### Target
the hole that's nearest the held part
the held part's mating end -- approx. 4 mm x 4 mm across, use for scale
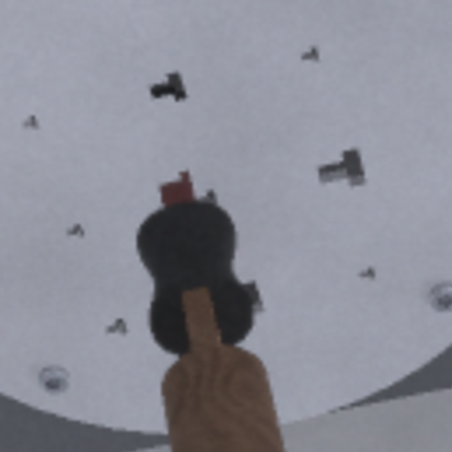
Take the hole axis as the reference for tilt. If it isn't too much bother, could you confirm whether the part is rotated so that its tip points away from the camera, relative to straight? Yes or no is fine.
No
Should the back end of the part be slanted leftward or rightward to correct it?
It should be slanted leftward.
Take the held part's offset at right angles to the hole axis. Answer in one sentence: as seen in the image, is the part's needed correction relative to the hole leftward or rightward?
Its needed correction is leftward.
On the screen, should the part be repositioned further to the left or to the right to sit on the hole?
It should be repositioned further to the left.
